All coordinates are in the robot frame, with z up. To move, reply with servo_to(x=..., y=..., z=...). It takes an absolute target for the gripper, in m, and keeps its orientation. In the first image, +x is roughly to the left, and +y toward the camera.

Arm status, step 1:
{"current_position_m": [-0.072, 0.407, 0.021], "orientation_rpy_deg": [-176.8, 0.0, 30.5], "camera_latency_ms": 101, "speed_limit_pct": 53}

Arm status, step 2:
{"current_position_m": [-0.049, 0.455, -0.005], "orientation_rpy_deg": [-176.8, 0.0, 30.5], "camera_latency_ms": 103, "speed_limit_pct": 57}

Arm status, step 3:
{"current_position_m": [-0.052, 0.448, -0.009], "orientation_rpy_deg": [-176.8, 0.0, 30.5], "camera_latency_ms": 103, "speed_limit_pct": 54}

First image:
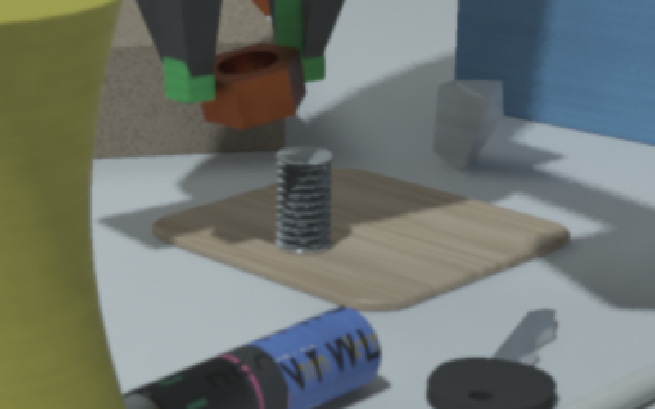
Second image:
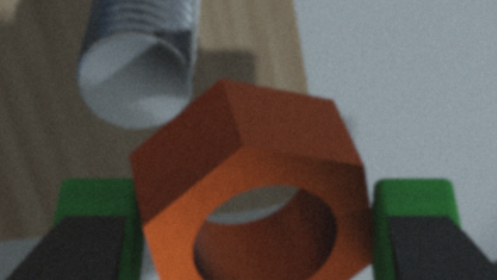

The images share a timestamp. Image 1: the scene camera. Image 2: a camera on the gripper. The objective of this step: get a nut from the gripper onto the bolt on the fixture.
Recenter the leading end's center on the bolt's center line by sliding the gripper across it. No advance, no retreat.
servo_to(x=-0.063, y=0.444, z=-0.009)
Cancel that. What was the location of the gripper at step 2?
[-0.049, 0.455, -0.005]
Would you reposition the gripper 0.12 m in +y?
servo_to(x=-0.052, y=0.568, z=-0.009)
